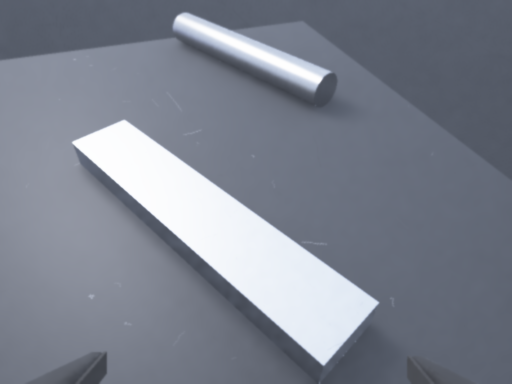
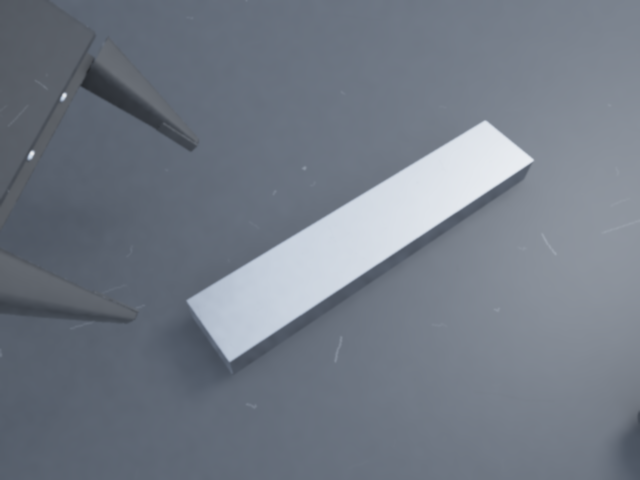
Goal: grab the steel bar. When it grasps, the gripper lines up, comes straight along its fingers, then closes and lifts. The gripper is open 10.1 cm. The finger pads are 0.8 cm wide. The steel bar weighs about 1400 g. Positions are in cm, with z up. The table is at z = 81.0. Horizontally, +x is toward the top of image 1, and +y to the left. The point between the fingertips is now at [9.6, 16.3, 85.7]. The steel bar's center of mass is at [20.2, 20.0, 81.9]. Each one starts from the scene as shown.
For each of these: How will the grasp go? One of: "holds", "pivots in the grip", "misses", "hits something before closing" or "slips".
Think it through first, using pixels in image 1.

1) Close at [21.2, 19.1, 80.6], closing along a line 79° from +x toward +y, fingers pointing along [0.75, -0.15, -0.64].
Open fingertips: [139, 209] and [291, 232]
Their height above the table: -0.4 cm
Way in: a finger hits the steel bar at [286, 247].
Answer: hits something before closing

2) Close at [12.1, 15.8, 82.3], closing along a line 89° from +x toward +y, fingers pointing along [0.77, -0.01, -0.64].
Open fingertips: [154, 341] and [382, 344]
Their height above the table: 1.3 cm
Way in: clear.
The fingers overlap it by 1.3 cm from their tips.
They meet a corner or a slope.
That's too steep for friction to hold.
Answer: slips

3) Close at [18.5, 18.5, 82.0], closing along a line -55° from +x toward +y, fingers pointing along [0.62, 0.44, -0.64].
Open fingertips: [134, 281] and [288, 203]
Their height above the table: 1.0 cm
Way in: clear.
The fingers overlap it by 1.9 cm from their tips.
Width at the pads: 4.4 cm
Once gripped, the pads press on it about 10° from head-on.
Weight: about 1400 g
Center of mass: [195, 217]
That's more twist than the pads can resist.
Answer: pivots in the grip

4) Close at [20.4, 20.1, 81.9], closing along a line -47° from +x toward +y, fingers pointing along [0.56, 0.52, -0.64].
Open fingertips: [117, 260] and [254, 178]
Their height above the table: 0.9 cm
Way in: clear.
The fingers overlap it by 1.9 cm from their tips.
Width at the pads: 4.1 cm
Once gripped, the pads press on it head-on.
Weight: about 1400 g
Center of mass: [195, 217]
The pads can hold that.
Answer: holds
